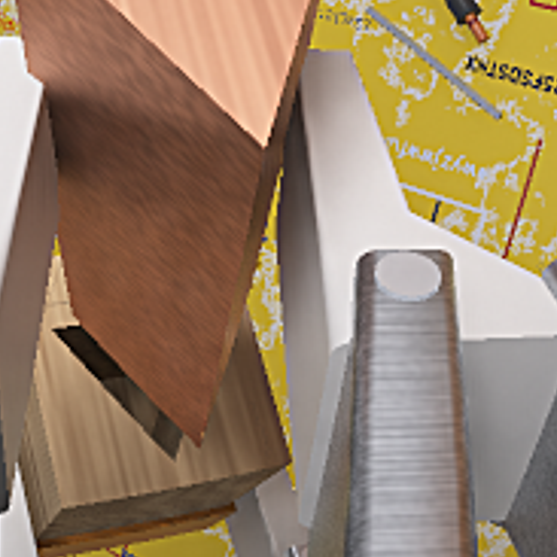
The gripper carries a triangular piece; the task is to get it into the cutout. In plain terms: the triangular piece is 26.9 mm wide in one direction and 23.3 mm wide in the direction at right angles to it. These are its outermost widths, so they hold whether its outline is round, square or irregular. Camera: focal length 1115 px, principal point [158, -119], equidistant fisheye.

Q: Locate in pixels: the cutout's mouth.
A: [149, 363]

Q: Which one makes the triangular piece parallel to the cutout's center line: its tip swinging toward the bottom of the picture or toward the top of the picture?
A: Down

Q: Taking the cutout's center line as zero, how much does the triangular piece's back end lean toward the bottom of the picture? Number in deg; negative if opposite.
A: 2

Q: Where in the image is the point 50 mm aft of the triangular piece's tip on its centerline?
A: [186, 211]

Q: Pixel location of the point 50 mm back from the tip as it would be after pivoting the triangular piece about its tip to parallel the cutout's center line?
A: [276, 202]

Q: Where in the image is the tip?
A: [175, 347]

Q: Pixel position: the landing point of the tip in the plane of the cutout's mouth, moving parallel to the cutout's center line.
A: [154, 375]

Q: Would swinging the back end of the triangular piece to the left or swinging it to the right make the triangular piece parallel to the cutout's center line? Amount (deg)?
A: Right, 11°

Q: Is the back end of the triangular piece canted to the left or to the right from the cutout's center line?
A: Left

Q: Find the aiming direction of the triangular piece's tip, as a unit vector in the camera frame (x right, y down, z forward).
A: [-0.01, 0.65, 0.76]

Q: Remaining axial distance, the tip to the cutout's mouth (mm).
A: 14.9 mm

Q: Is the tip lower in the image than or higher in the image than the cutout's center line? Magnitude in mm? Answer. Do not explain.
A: Lower, 1.9 mm

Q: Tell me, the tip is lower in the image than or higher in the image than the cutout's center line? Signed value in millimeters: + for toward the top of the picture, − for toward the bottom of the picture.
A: -1.9

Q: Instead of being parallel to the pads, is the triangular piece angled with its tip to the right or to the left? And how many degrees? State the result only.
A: 0°
